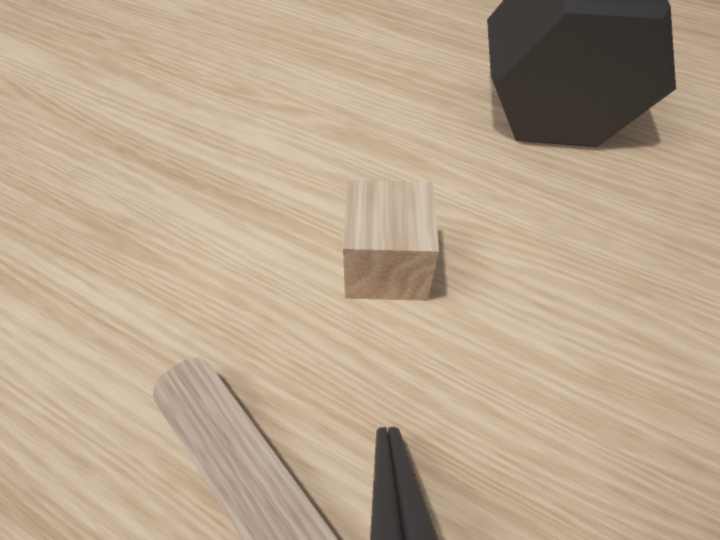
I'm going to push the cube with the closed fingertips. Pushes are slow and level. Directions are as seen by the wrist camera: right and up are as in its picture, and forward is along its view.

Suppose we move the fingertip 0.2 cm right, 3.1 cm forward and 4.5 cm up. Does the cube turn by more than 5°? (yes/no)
no

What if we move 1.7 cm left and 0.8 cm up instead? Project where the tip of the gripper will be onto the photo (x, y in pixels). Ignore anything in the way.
(327, 406)

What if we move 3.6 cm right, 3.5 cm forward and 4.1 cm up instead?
(482, 285)

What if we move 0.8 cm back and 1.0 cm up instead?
(387, 406)

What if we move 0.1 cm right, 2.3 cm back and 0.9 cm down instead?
(396, 504)
